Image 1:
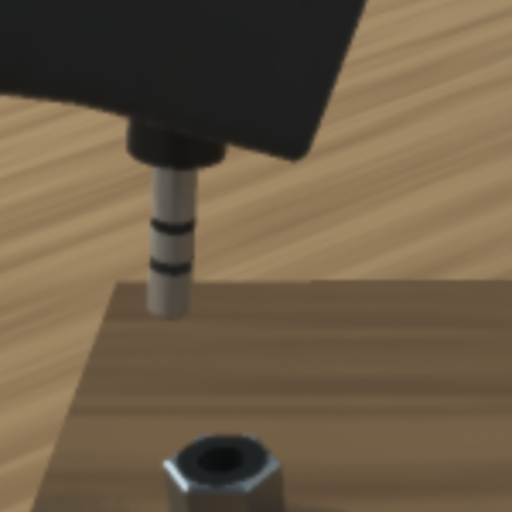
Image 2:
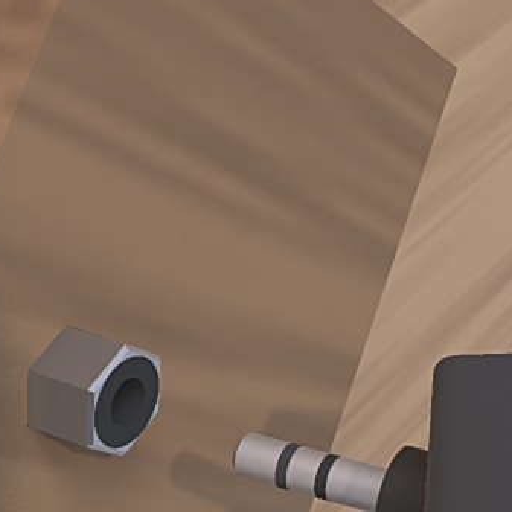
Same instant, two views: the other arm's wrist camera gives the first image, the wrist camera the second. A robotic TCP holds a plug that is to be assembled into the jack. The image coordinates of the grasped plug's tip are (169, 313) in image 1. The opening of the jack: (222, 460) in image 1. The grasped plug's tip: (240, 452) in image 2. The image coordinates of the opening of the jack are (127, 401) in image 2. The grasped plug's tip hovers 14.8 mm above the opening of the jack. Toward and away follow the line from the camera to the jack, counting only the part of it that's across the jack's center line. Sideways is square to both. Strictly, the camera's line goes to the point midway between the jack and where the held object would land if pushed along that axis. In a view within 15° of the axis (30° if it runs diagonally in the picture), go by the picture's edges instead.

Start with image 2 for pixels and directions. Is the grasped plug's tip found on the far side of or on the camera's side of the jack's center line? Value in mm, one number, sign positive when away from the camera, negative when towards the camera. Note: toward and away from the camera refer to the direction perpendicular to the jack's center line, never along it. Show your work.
Image 2: tip at (240, 452), jack at (127, 401)
Image 1: tip at (169, 313), jack at (222, 460)
Let g be the gap along the axis, d the offset away from image 2's camera, and s the offset downward in image 2
s ≈ 0.9 mm
In image 2 it looks 9.9 mm out along the axis: 0.79 g + 0.61 d = 9.9
In image 1 it looks -3.1 mm across the axis (right is positive): 0.98 d - 0.22 s = -3.1
Solving: g = 14.8 mm, d = -3.0 mm
Answer: -3.0

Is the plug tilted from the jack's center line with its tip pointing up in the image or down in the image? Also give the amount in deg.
Down, 3°

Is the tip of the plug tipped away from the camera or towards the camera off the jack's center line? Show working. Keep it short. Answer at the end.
If it were straight, the plug would be seen about 57° from end-on
It's seen about 64° from end-on
Its rear end leans 64 - 57 = 7° away from the camera, so its tip points towards the camera
Answer: Towards
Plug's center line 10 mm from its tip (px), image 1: (174, 199)
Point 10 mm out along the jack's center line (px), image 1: (212, 359)
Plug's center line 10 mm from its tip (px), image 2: (350, 483)
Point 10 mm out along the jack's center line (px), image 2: (217, 432)
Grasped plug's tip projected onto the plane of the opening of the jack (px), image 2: (102, 405)
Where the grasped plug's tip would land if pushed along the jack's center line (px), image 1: (186, 465)

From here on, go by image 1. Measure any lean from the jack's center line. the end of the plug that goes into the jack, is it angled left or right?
left

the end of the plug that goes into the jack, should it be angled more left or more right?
right
